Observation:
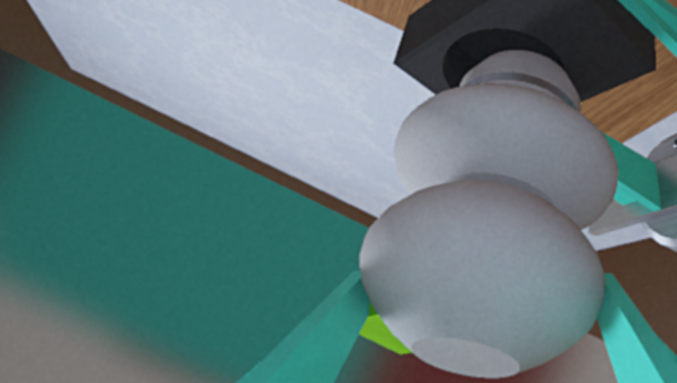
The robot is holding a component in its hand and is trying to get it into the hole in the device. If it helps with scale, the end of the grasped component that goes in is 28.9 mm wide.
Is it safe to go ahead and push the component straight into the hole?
Not yet. Swing the component's back end 3° to the right, pivoting on its leading end. Move the component 5.1 mm to the left. Then push it straight in.
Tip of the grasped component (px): (523, 85)
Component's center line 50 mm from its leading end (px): (484, 268)
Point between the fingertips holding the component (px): (482, 288)
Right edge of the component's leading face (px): (570, 94)
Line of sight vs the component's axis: 47°
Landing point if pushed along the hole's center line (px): (524, 78)
